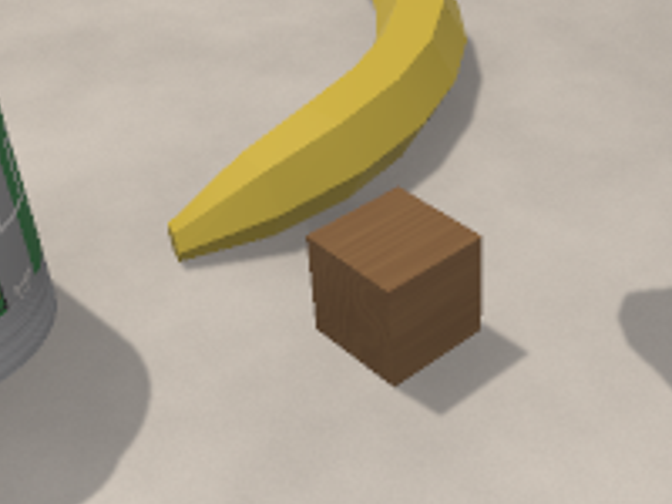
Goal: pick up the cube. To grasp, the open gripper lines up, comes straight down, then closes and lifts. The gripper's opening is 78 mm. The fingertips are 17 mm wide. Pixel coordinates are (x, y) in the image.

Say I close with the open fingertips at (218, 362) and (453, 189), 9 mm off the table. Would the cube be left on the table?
No.
